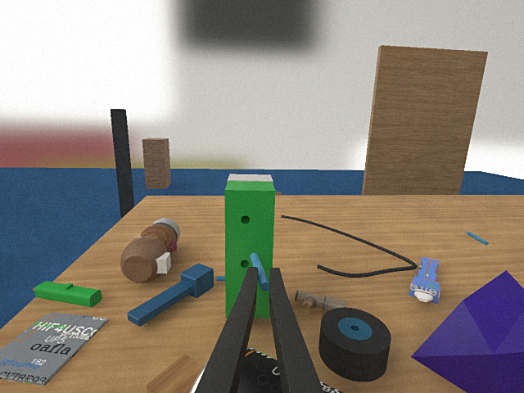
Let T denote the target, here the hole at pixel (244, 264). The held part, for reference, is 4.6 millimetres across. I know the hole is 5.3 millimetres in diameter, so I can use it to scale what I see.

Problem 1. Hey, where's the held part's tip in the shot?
[253, 256]

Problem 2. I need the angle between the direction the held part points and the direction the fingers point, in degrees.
12

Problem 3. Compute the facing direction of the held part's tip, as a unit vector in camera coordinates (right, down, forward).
[-0.18, -0.20, 0.96]

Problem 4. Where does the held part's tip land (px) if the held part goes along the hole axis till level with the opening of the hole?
[253, 251]

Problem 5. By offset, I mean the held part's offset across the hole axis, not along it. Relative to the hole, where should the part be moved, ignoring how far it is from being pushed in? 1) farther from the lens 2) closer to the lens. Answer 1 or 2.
1

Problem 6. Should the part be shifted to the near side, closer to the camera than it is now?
No

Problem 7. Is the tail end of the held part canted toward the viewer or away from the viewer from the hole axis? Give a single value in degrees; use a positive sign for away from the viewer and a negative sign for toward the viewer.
-3

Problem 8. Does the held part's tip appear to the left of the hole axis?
No

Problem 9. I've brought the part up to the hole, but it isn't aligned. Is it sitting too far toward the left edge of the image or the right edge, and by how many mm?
The right edge, 5.4 mm

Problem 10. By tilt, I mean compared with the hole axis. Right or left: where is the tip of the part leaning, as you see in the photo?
left

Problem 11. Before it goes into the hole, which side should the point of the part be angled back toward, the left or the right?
It should be angled back toward the right.

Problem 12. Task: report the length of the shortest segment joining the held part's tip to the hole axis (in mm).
10.1
